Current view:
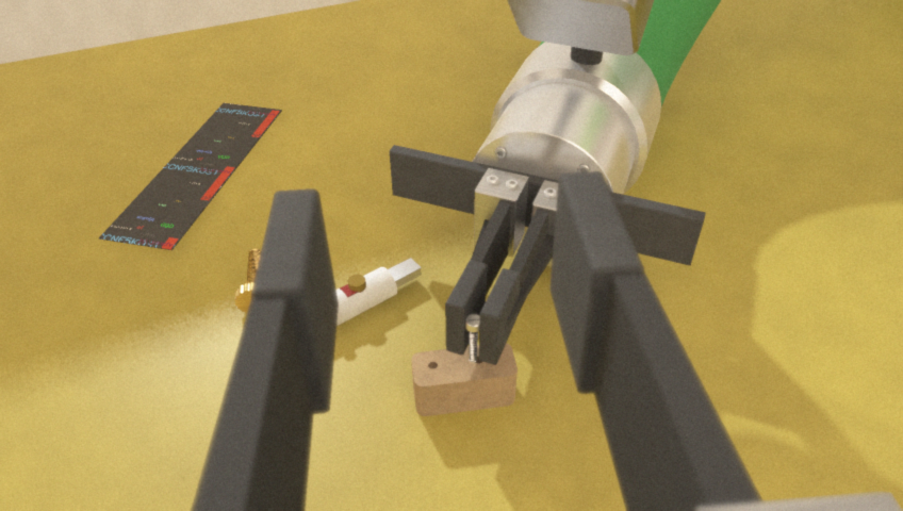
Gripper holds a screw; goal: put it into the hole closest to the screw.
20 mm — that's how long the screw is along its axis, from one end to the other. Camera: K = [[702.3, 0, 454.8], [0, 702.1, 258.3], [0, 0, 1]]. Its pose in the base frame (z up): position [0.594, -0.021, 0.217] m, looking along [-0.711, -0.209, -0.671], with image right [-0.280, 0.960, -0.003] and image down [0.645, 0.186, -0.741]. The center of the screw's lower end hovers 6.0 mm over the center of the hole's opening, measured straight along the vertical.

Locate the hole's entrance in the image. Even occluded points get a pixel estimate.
x=478, y=359

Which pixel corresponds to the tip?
x=473, y=359

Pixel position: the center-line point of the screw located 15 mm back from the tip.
x=473, y=330

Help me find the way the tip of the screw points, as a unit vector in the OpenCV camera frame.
[0.00, 0.74, 0.67]

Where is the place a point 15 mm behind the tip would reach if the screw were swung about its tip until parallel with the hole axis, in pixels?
x=473, y=330

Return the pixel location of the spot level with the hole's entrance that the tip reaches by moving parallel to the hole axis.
x=472, y=370

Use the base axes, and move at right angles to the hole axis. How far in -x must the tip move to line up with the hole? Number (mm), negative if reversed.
5.2

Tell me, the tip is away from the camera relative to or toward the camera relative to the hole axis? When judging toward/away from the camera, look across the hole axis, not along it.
Toward

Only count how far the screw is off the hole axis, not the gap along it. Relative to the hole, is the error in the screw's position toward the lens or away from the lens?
Toward the lens

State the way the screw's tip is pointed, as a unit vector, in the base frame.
[0.00, 0.00, -1.00]

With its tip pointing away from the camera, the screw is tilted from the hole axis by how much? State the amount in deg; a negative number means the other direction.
0

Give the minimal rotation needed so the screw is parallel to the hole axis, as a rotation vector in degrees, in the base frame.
[0, 0, 0]

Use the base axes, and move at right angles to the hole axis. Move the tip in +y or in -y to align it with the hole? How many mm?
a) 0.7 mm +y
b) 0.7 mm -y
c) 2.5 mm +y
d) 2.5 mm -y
a

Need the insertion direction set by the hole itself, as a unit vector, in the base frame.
[0.00, 0.00, -1.00]
